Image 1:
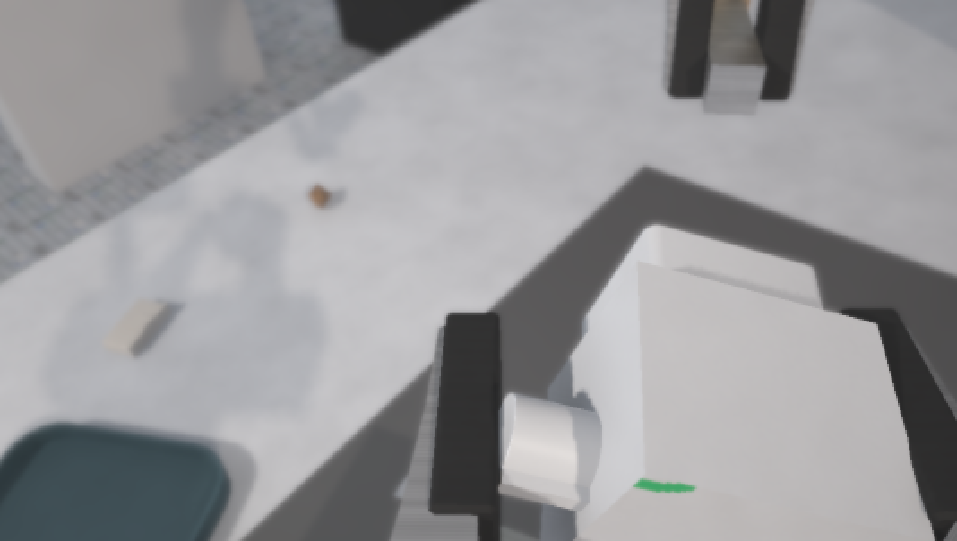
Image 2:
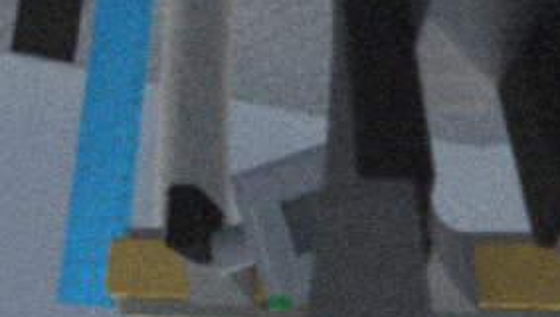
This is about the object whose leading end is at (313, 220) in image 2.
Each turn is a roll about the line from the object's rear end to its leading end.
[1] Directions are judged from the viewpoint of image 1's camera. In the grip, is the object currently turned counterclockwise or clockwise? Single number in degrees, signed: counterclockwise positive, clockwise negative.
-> -18.3
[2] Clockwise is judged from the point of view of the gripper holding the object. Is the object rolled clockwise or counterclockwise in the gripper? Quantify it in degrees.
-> Clockwise, 18.3°
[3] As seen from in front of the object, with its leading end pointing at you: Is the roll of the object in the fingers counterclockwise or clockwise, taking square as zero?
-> Counterclockwise
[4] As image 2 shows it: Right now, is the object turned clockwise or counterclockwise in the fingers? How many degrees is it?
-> Counterclockwise, 18.3°
